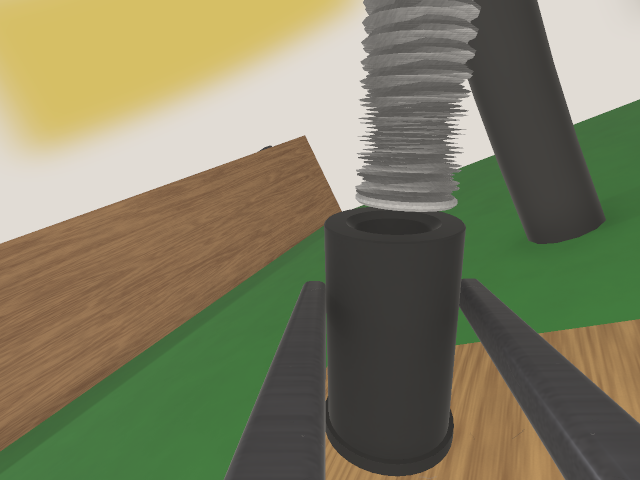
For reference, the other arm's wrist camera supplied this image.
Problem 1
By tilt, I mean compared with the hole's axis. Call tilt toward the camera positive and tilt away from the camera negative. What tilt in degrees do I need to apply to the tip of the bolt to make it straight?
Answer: -2.7°

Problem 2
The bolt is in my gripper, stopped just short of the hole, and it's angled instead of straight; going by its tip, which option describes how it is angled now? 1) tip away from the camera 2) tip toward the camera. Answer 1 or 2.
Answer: 2

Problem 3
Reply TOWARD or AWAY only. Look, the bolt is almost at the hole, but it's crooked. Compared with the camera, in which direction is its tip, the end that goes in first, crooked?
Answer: TOWARD

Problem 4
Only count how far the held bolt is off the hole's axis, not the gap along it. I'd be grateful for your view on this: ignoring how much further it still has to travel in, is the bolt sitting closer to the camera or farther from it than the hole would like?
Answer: closer

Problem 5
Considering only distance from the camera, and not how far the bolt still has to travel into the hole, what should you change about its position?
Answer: Move it farther from the camera

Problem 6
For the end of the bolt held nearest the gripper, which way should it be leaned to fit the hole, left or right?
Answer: left

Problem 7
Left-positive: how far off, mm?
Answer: -2 mm
